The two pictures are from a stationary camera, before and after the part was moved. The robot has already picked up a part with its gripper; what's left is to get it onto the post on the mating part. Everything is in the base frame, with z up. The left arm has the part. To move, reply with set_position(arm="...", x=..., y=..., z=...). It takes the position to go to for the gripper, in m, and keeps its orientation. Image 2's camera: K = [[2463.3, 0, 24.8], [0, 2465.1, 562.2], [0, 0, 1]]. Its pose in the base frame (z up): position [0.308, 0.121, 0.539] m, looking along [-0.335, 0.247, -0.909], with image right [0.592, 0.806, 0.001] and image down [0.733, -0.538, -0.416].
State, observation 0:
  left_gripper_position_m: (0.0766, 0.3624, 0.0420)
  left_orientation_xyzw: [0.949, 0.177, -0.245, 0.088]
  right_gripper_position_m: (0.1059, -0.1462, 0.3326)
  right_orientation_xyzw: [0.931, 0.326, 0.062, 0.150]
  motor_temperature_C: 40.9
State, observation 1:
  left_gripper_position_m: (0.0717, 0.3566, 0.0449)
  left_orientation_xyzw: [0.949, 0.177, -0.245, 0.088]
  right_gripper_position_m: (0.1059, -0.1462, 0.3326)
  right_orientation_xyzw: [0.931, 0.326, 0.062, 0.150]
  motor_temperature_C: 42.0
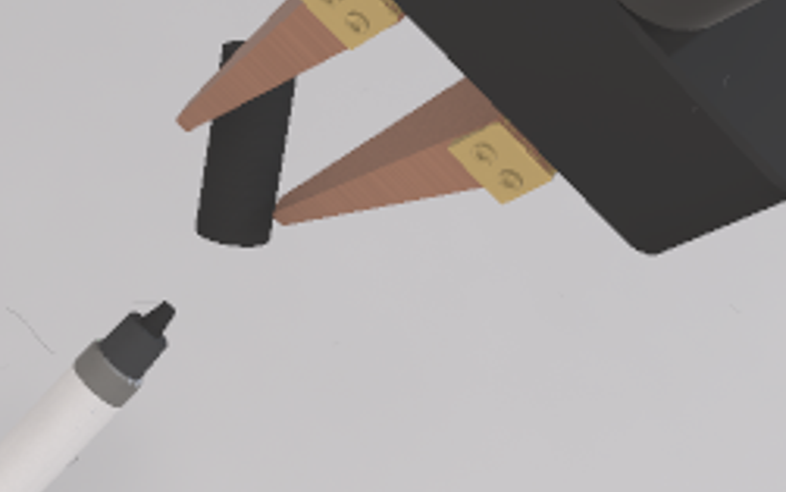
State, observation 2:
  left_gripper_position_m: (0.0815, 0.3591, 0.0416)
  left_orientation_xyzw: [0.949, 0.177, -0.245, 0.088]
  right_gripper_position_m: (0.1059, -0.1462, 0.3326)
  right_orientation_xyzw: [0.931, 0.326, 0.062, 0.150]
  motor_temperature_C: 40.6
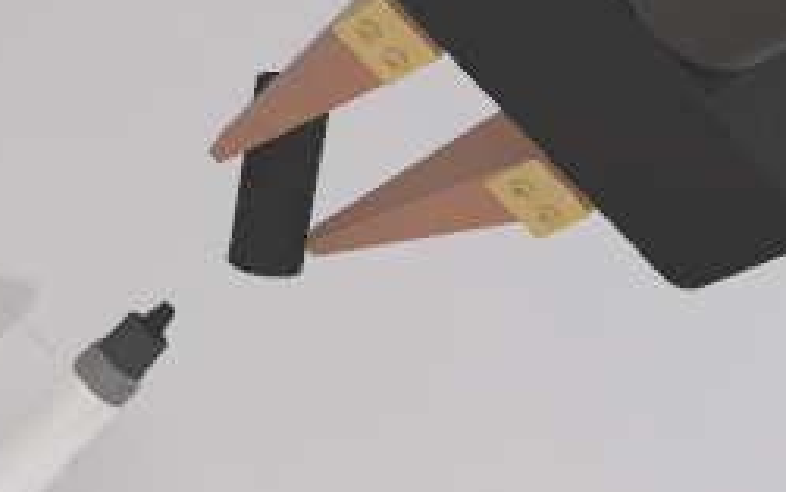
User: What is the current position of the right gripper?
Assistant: (0.1059, -0.1462, 0.3326)

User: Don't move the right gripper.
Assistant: set_position(arm="right", x=0.1059, y=-0.1462, z=0.3326)
